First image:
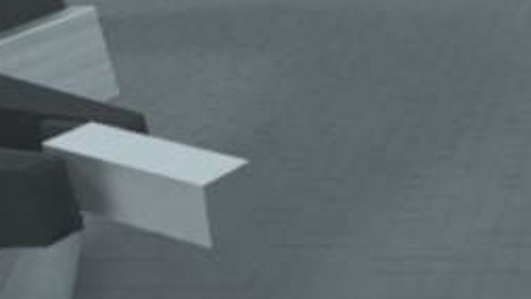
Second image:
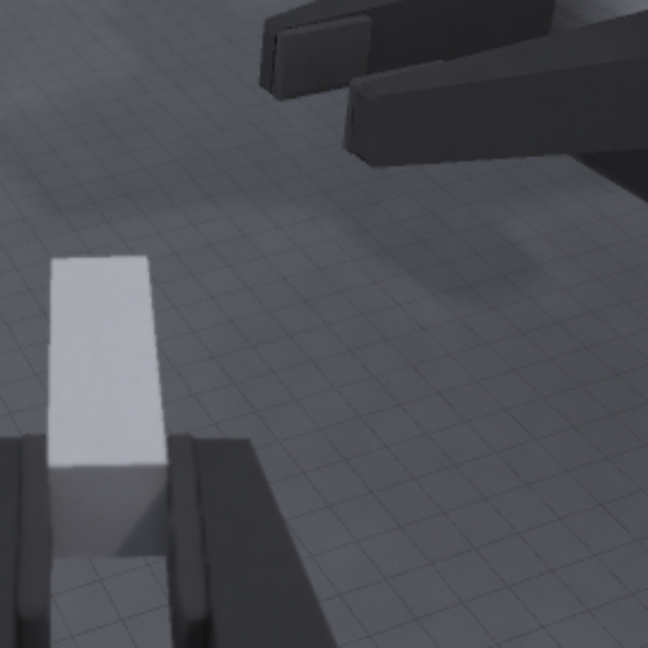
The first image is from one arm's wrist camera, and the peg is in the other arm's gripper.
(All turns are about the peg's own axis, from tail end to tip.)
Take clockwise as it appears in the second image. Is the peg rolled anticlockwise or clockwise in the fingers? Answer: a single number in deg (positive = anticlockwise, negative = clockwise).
+1.5
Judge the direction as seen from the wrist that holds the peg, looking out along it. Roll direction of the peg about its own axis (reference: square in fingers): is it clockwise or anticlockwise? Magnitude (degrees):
1.5 degrees anticlockwise
